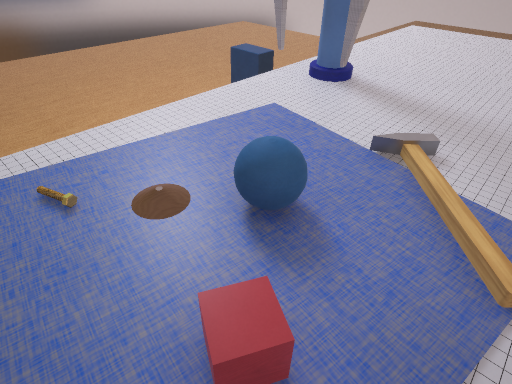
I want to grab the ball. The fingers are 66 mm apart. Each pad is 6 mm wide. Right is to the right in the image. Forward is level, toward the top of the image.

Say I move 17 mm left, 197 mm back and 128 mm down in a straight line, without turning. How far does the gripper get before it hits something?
About 223 mm
